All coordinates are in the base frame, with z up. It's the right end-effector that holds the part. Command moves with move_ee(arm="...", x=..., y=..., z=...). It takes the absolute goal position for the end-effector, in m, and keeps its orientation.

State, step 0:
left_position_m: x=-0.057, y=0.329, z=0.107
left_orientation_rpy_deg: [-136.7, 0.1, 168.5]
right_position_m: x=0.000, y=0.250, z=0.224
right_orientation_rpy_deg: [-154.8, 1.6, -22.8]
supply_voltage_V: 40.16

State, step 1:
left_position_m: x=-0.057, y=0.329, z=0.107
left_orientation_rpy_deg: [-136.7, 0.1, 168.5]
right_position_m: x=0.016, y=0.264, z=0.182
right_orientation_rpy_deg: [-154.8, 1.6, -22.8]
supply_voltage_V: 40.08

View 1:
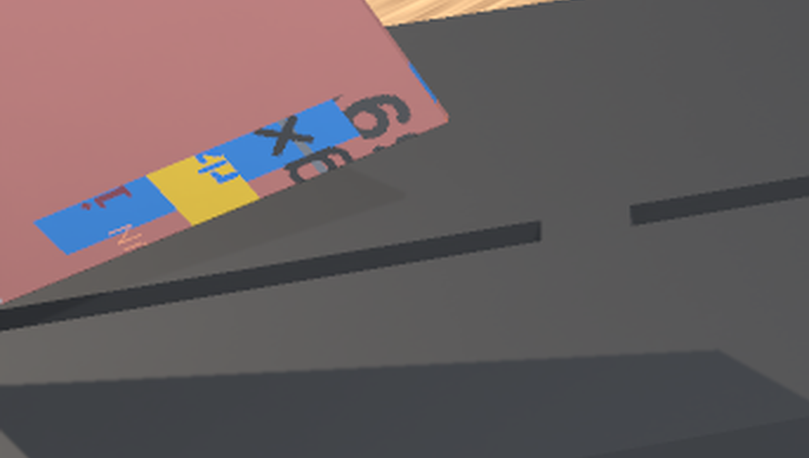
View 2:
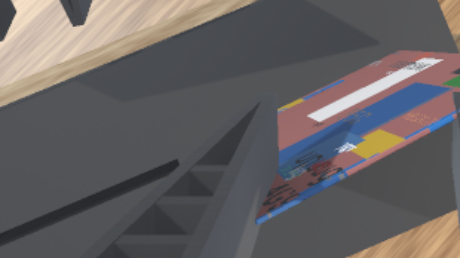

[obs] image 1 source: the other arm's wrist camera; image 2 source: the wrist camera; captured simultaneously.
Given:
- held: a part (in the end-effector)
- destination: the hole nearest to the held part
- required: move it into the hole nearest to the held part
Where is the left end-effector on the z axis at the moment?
0.107 m

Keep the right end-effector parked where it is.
move_ee(arm="right", x=0.016, y=0.264, z=0.182)

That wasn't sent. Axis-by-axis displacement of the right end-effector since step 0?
x=0.016, y=0.014, z=-0.042
